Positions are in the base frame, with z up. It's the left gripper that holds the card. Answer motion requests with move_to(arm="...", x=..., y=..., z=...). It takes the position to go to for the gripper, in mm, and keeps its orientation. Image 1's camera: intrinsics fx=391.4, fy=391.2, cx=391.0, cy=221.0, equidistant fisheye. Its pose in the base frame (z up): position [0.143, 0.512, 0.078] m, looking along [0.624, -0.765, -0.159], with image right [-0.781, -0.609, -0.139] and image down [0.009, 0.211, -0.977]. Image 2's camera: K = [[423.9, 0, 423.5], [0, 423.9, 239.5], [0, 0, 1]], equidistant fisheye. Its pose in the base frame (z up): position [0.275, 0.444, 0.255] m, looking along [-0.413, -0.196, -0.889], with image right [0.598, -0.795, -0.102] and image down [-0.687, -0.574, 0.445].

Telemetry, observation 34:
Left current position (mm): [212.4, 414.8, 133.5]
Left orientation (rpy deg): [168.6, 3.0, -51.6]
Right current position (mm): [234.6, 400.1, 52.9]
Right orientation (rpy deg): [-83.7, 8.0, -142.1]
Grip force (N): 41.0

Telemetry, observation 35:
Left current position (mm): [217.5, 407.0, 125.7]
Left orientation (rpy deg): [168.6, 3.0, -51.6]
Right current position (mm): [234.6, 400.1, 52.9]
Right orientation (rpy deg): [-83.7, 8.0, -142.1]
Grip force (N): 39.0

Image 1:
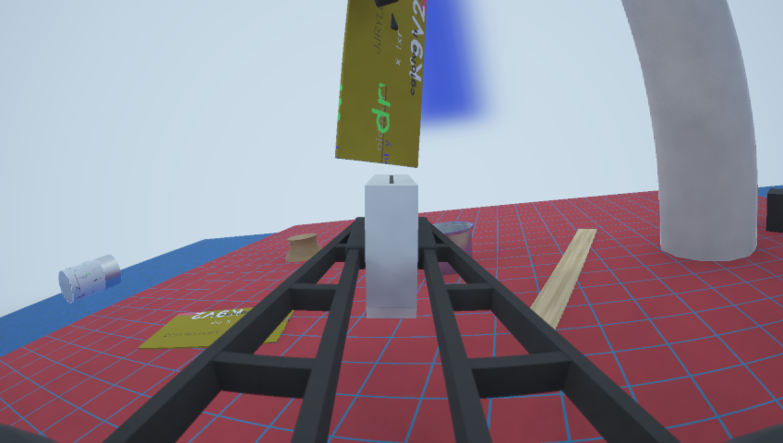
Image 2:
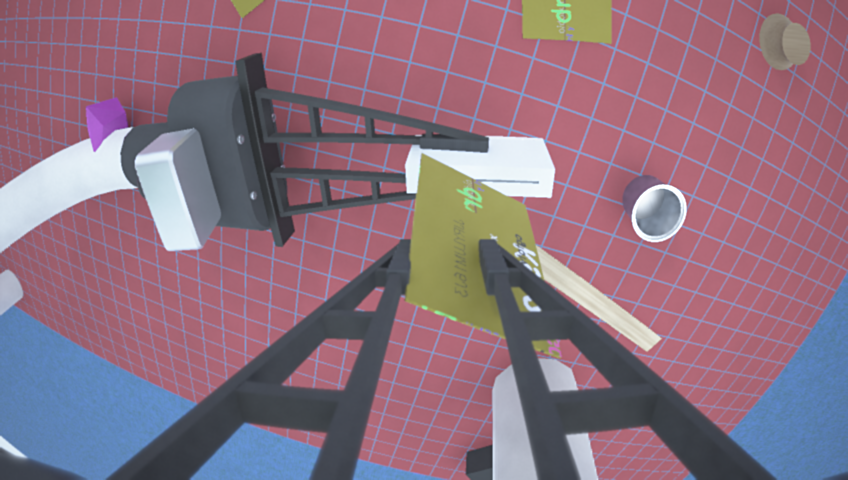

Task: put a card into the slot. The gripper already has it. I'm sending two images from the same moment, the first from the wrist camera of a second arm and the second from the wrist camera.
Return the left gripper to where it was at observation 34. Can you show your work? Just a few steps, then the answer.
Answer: Now at [217.5, 407.0, 125.7]
Move by [-5.1, 7.8, 7.8]
x: 217.5 - 5.1 = 212.4
y: 407.0 + 7.8 = 414.8
z: 125.7 + 7.8 = 133.5
=> move_to(arm="left", x=212.4, y=414.8, z=133.5)

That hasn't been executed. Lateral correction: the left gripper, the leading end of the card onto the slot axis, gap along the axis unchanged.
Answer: move_to(arm="left", x=216.6, y=403.5, z=125.3)
